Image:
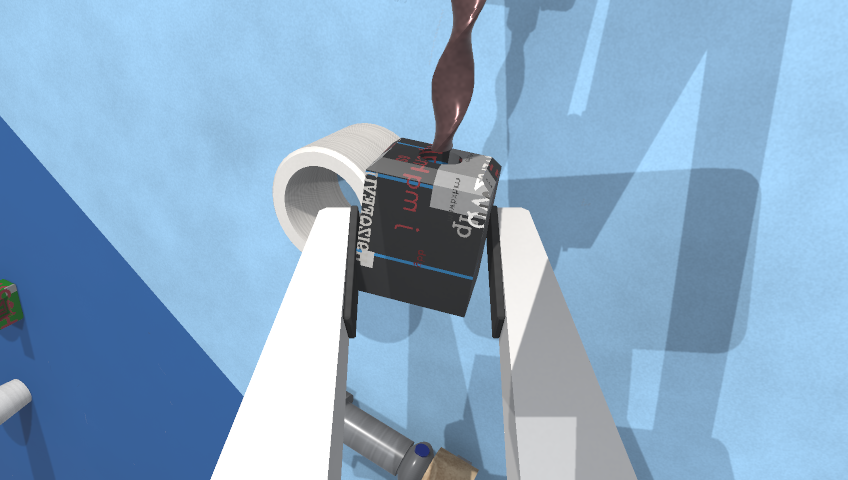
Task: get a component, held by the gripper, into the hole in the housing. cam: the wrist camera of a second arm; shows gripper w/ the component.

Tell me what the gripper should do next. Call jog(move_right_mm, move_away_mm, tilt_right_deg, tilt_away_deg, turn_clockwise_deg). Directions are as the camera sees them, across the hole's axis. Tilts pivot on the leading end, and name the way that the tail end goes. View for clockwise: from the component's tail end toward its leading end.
jog(0.0, 0.0, 0, 0, 0)

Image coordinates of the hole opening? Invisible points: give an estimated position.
(440, 156)

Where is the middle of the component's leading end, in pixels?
(442, 147)

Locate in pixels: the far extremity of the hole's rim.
(441, 149)

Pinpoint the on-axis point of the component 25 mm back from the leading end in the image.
(466, 1)

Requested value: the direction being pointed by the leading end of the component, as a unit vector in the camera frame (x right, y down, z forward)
[-0.15, 0.89, 0.44]

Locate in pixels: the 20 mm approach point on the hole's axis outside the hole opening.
(459, 44)

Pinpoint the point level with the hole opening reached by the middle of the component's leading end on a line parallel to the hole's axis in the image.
(440, 156)
